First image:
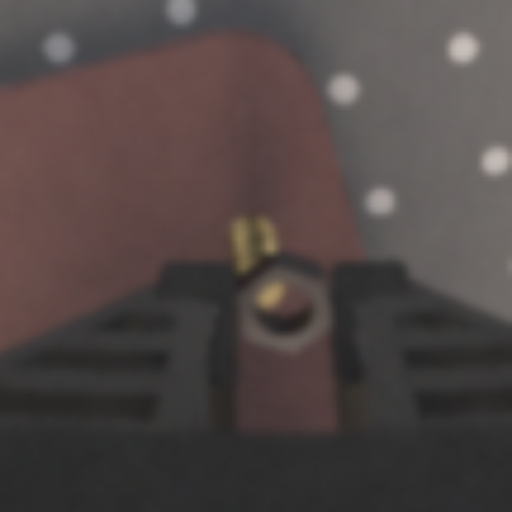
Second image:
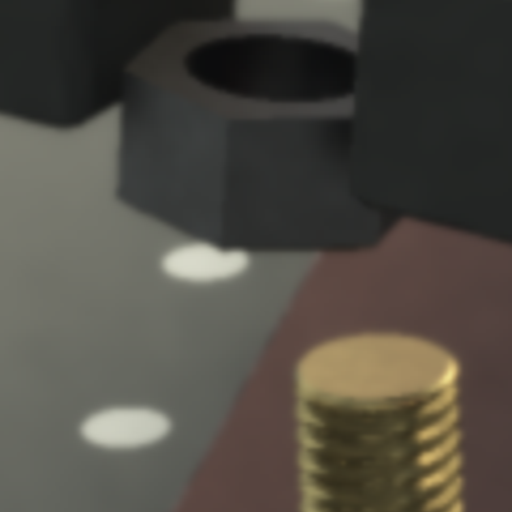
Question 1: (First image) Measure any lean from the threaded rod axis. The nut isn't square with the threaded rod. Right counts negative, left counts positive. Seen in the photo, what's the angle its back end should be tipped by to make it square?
-5°
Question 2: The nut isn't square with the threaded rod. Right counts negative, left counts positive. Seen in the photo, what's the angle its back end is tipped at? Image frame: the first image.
5°
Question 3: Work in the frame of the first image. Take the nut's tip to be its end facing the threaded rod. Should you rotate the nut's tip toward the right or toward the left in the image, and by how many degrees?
Toward the left, 5°
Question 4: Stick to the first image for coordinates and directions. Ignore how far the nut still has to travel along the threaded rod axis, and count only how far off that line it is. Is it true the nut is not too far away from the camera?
Yes
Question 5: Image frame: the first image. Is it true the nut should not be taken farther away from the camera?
No
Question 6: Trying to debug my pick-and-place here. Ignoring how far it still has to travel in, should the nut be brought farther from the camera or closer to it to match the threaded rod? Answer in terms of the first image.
Farther
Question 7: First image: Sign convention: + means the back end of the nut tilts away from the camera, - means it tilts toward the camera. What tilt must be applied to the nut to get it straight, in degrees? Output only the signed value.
-4
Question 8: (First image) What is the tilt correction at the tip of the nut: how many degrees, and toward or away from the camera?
4° away from the camera
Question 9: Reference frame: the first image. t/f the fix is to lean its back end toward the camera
true
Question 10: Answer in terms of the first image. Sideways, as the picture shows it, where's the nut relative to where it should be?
Too far right
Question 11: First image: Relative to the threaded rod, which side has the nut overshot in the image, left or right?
Right
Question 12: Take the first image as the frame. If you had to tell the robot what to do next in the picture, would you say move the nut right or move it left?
I'd say move it left.
